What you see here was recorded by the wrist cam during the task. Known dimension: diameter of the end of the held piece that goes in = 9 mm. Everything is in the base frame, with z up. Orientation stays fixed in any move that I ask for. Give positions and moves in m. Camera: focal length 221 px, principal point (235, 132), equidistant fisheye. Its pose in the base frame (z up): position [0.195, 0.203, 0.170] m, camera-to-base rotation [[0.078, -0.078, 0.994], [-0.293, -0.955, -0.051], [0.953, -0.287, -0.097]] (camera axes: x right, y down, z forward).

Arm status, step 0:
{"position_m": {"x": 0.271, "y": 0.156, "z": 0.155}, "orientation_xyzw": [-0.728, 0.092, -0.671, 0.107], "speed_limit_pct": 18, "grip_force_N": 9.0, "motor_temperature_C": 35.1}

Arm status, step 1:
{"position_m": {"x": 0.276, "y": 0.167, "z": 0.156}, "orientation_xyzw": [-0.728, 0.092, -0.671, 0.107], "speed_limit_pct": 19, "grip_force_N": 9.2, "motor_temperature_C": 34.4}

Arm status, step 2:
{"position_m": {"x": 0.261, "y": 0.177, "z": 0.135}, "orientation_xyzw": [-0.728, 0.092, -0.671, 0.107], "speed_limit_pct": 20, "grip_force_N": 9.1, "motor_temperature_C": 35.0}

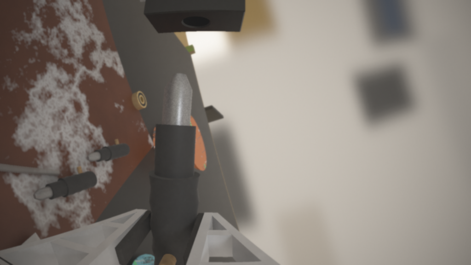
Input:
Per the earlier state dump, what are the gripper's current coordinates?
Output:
{"x": 0.261, "y": 0.177, "z": 0.135}

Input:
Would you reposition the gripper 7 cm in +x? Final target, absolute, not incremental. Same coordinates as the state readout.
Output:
{"x": 0.331, "y": 0.177, "z": 0.135}
